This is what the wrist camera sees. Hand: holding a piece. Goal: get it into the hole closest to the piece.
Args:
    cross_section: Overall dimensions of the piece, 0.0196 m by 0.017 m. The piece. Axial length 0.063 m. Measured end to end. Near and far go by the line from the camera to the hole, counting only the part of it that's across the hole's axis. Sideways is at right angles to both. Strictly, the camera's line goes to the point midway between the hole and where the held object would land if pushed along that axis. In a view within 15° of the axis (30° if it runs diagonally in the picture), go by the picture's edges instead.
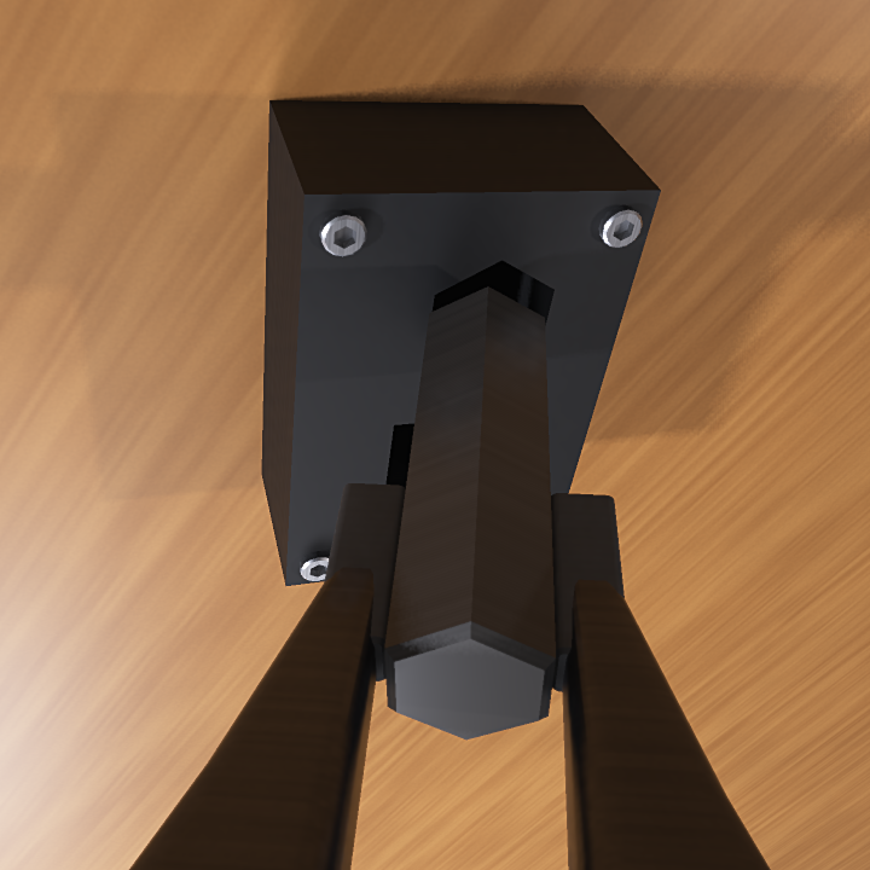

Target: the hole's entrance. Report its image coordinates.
[489, 322]
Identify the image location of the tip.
[486, 338]
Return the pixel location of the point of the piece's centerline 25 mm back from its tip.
[480, 446]
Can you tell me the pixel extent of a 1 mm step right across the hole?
6.4
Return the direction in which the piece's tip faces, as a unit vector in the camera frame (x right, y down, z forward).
[0.07, -0.64, 0.77]
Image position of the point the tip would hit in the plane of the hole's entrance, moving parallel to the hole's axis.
[474, 317]
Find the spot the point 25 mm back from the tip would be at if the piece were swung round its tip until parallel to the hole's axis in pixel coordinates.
[544, 448]
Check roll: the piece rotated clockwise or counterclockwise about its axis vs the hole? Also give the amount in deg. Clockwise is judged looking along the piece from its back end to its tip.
7° counterclockwise
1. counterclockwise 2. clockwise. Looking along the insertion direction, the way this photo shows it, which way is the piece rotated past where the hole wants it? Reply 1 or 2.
1
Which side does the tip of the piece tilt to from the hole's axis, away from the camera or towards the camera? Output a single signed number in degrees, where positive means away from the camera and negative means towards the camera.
+11
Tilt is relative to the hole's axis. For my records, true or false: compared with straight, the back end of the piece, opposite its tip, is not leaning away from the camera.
True
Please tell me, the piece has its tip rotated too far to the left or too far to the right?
Too far to the right.
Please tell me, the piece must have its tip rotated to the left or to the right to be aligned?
To the left.
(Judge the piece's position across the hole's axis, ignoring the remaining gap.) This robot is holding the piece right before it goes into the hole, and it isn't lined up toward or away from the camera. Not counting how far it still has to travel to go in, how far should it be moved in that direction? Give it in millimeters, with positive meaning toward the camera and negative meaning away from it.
-2 mm
